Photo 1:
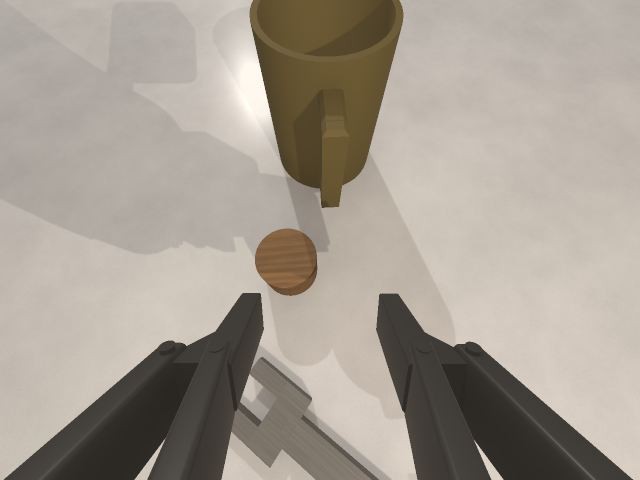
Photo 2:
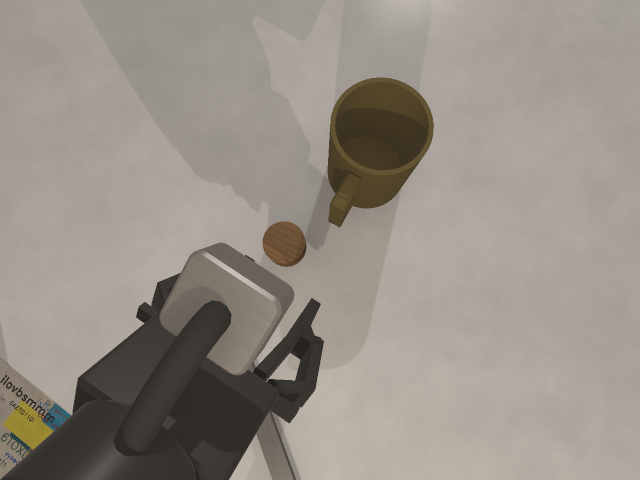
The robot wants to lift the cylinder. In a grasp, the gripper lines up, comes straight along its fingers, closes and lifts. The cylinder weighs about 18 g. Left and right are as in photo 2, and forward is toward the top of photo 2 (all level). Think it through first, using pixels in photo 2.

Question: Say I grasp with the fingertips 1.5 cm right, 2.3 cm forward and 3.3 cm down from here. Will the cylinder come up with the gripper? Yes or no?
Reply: Open fingertips: [275, 246] and [325, 278]
Their height above the table: 2.1 cm
Way in: a finger hits the cylinder at [266, 255].
Answer: No
